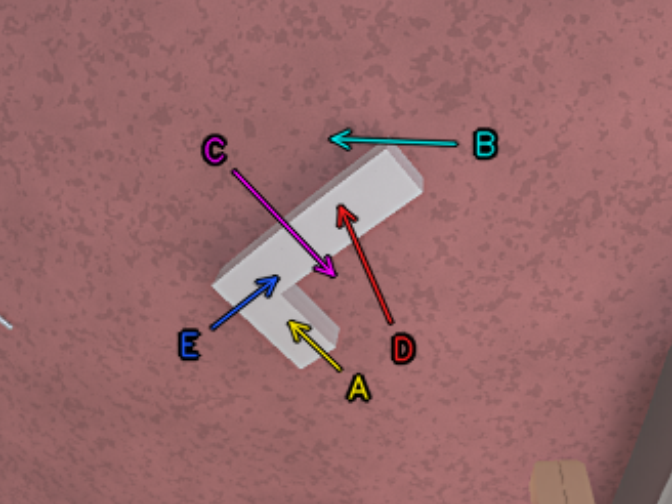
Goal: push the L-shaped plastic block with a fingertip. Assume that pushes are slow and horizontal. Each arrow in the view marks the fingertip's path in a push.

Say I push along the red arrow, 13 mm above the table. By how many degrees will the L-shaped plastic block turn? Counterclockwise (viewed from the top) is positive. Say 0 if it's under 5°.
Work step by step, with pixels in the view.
The push goes from [390, 322] to [340, 207].
In the view, it goes mostly up.
The center of mass is at [306, 258]. Projected to the push's height, it's at [304, 263].
The push's line passes right of the center of mass.
Pushing up, right of the center of mass, turns it counterclockwise.
Answer: 18
